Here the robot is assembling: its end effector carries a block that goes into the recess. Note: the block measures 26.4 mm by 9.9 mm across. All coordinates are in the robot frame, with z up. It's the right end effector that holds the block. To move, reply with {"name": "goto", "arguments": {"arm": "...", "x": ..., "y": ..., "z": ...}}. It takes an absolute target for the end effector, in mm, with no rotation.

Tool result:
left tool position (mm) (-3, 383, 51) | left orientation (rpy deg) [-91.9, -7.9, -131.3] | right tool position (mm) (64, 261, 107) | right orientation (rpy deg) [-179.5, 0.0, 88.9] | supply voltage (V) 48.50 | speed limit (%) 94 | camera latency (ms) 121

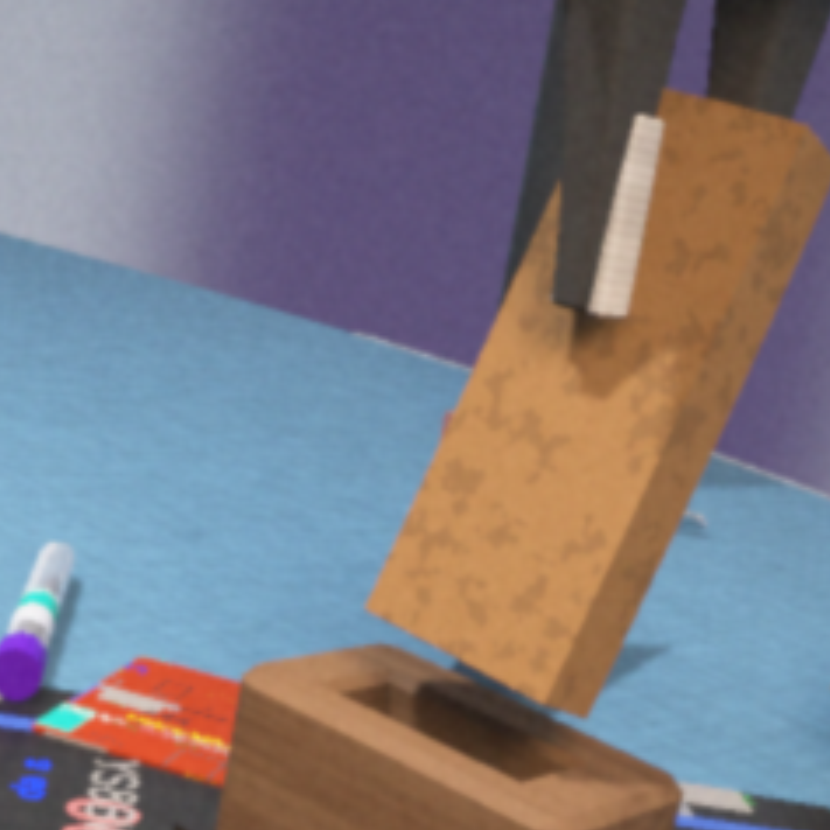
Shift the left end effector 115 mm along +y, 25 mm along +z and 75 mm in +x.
{"name": "goto", "arguments": {"arm": "left", "x": 72, "y": 498, "z": 76}}
